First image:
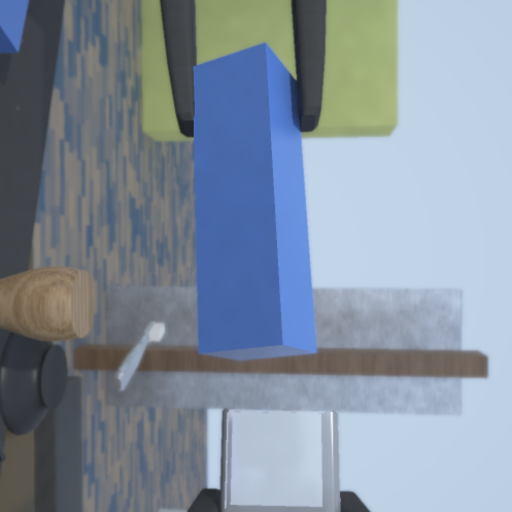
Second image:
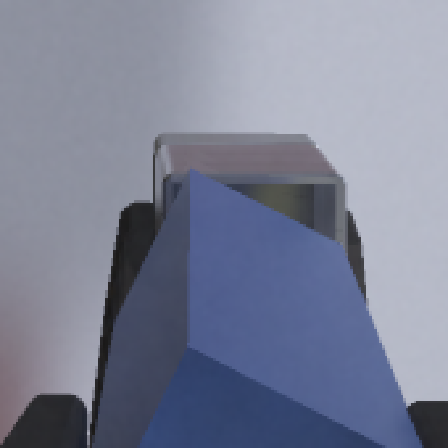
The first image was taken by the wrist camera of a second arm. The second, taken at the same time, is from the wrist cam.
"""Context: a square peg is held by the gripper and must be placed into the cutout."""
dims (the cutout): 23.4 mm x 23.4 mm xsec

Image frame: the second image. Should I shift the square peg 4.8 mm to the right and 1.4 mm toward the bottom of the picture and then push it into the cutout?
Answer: Not yet. Swing the square peg's tail end 3° to the right, pivoting on its tip. Turn it 26° anticlockwise, as seen from its tail end. Then make that move, and slide it straight in.
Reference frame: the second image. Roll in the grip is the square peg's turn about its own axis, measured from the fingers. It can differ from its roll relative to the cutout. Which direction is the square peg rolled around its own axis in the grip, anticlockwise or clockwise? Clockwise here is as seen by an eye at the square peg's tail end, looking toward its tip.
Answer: clockwise
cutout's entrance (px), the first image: (278, 411)
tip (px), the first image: (259, 353)
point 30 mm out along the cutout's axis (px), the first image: (278, 291)
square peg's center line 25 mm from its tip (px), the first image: (255, 258)
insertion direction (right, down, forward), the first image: [-0.02, 0.96, -0.27]
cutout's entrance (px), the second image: (253, 267)
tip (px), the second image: (228, 283)
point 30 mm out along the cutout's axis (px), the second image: (277, 327)
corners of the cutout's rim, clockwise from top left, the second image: (172, 183), (336, 184), (334, 351), (170, 351)
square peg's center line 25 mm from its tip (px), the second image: (233, 338)
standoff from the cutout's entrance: 14.2 mm
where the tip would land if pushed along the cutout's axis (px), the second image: (220, 257)
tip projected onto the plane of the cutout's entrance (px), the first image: (258, 411)
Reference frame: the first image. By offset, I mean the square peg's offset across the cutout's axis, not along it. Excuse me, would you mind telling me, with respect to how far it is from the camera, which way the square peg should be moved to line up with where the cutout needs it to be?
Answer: Nearer the camera
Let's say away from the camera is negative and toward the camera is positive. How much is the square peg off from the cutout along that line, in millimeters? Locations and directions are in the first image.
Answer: -1.2 mm
